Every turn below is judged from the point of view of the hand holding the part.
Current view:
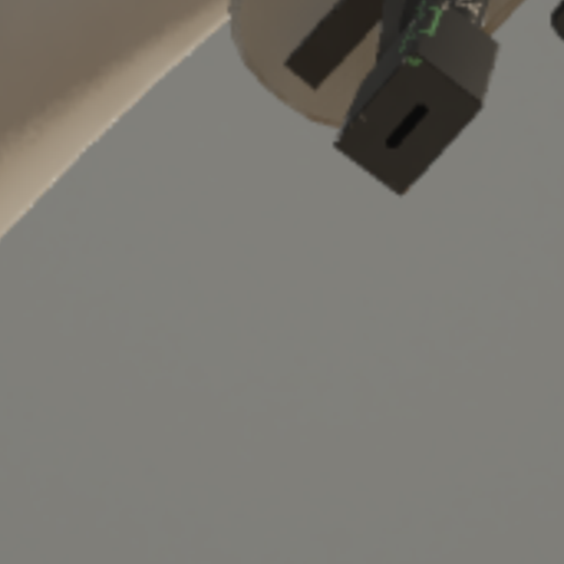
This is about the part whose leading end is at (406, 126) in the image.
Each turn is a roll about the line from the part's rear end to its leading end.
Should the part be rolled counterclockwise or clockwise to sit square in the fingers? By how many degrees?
3° counterclockwise
